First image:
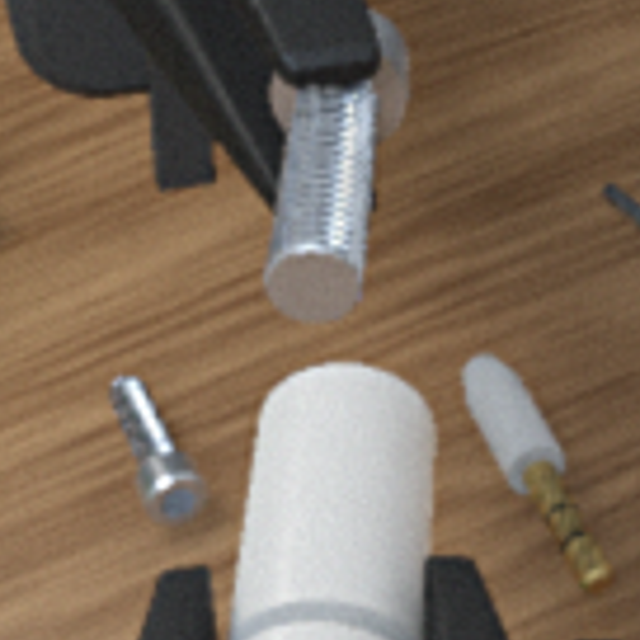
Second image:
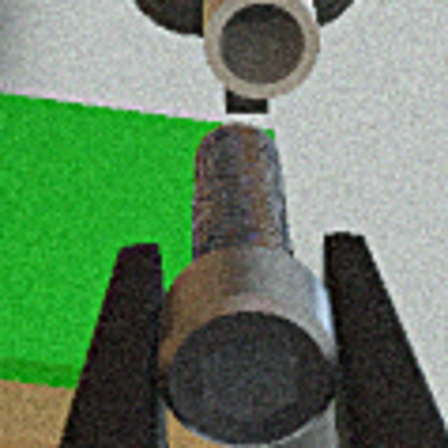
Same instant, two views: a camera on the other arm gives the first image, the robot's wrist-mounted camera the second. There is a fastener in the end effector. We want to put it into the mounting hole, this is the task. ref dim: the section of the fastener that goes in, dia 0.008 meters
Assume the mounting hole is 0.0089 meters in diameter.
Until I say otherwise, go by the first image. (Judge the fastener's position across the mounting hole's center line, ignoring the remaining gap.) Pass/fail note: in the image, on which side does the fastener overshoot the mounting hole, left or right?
Left
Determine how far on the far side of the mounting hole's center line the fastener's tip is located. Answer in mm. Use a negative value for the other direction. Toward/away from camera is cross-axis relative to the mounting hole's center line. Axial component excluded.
+3.5
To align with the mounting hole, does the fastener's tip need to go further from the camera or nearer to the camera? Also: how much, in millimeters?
3.5 mm nearer
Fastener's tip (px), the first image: (312, 287)
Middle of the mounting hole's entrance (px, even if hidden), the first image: (347, 431)
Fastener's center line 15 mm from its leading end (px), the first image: (327, 179)
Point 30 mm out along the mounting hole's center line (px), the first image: (371, 183)
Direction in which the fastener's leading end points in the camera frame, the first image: [-0.04, 0.66, -0.75]
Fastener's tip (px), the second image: (237, 160)
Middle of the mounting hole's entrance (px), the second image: (262, 44)
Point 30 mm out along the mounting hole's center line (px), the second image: (275, 165)
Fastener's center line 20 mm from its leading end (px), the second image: (242, 267)
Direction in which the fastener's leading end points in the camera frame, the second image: [-0.06, -0.37, 0.93]
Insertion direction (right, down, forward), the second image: [-0.06, -0.37, 0.93]
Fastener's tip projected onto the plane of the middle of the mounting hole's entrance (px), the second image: (233, 82)
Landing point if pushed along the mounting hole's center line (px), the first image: (290, 461)
